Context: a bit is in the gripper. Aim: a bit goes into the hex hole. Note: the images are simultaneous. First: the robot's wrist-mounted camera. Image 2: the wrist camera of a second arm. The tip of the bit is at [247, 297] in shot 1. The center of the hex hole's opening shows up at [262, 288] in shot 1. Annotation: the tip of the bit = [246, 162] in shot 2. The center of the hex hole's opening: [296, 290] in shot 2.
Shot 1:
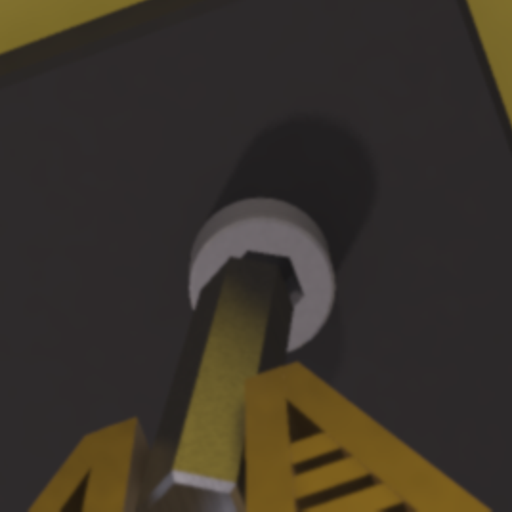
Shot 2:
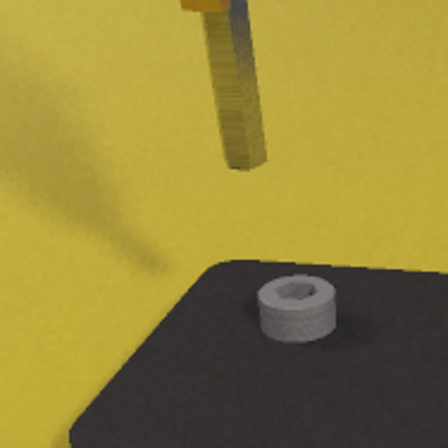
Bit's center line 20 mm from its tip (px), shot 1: [227, 385]
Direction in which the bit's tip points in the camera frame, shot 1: [0.11, -0.20, 0.97]
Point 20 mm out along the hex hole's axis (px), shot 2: [289, 198]
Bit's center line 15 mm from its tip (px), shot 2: [235, 86]
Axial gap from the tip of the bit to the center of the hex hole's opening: 27 mm
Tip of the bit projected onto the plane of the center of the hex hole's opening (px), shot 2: [258, 286]
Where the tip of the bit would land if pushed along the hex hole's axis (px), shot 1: [242, 216]
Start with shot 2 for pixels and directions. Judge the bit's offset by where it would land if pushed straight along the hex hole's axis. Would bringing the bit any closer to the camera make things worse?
No
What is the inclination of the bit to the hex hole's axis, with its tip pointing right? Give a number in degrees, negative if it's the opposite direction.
2
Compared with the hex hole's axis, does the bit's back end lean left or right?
Left
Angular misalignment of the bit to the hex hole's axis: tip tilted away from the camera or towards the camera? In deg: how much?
6° away
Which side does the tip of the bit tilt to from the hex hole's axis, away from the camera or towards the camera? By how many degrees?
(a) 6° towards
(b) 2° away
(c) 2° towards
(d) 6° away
d
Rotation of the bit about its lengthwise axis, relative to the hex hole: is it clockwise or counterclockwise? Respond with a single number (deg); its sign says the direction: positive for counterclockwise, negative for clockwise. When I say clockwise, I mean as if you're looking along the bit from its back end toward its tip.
0
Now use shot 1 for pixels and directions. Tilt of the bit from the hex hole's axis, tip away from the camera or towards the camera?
Towards
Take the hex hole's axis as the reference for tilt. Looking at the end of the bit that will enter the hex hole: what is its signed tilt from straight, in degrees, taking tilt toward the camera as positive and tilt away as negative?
2°
